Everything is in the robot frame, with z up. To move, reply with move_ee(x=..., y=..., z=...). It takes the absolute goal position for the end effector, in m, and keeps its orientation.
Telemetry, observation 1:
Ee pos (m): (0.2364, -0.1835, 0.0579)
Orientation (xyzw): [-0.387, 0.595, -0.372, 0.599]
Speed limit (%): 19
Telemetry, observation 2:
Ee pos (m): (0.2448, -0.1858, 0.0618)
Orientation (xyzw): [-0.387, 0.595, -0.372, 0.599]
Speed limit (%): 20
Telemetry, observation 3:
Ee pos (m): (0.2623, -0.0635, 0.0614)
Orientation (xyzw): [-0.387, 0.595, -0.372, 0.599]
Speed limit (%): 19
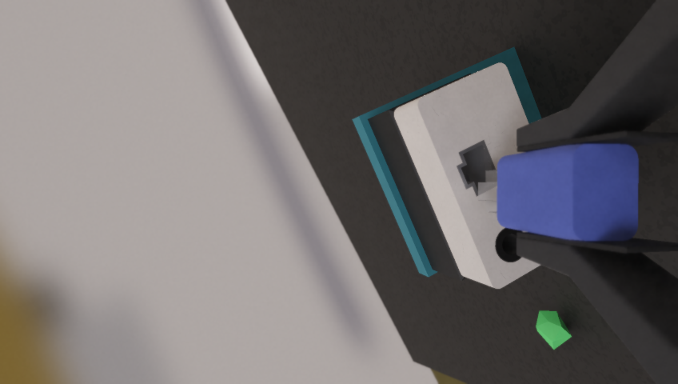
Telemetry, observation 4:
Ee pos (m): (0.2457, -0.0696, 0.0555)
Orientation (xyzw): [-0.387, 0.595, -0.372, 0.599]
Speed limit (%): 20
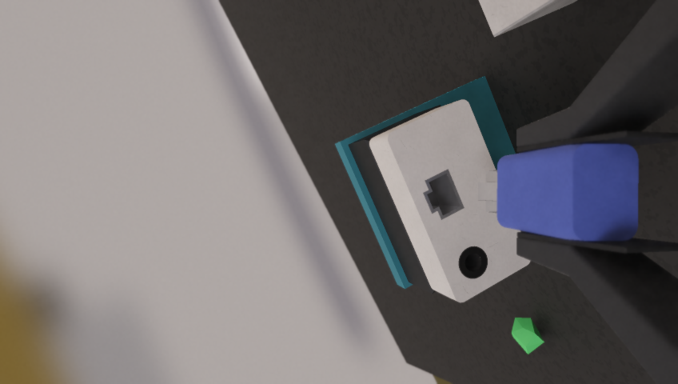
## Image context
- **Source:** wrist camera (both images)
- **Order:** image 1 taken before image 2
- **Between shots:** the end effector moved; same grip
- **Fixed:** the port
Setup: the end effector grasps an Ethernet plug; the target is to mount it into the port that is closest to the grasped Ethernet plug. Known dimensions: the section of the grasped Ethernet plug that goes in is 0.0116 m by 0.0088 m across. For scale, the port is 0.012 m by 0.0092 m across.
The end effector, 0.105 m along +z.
move_ee(x=0.2457, y=-0.0696, z=0.1605)
